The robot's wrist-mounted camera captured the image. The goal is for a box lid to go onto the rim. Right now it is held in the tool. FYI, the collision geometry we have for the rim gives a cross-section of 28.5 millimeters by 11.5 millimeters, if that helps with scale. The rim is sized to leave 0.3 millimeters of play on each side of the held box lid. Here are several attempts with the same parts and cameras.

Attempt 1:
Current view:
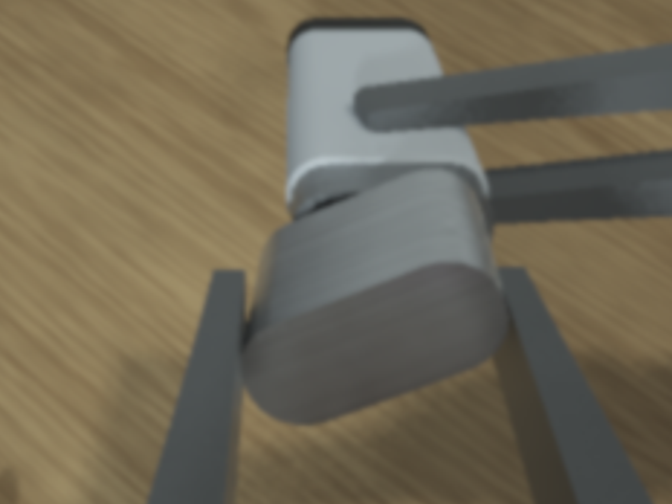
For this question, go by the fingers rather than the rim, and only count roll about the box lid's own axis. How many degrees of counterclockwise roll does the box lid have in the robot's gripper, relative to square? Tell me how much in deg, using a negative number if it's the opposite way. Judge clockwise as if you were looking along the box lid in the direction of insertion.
25

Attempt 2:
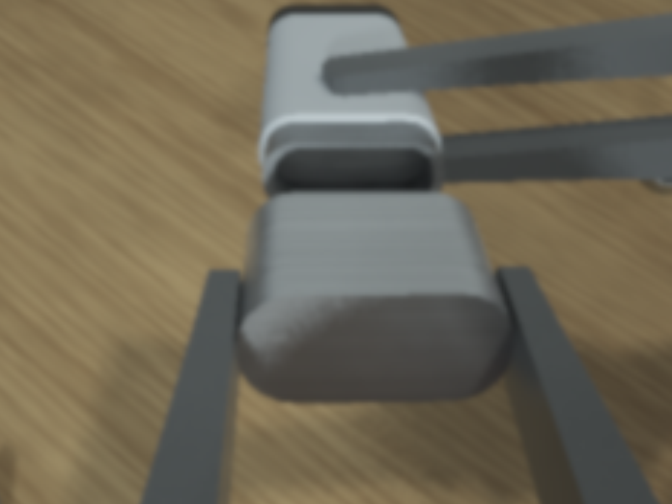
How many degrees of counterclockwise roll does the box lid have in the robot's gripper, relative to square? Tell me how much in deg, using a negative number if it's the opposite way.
0
